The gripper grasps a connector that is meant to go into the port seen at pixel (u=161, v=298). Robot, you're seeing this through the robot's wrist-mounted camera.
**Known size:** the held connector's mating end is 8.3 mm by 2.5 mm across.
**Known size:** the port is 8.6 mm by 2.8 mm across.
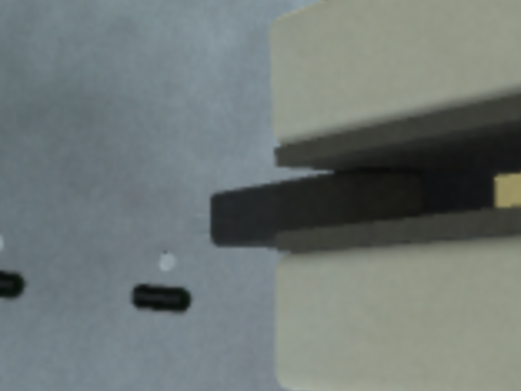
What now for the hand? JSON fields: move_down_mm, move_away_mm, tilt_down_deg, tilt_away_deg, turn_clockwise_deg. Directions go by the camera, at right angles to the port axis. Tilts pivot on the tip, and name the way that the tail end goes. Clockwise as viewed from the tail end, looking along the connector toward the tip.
{"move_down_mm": 8.8, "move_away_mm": -1.0, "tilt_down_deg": 6, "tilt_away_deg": 9, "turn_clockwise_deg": 4}
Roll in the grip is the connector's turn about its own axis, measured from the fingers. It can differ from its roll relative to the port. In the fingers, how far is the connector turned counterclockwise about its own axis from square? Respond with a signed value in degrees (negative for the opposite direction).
0
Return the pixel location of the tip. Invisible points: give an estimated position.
[223, 226]
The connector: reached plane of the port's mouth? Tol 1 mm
No
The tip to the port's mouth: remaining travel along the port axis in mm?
8 mm
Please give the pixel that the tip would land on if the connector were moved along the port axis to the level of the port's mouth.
[179, 222]
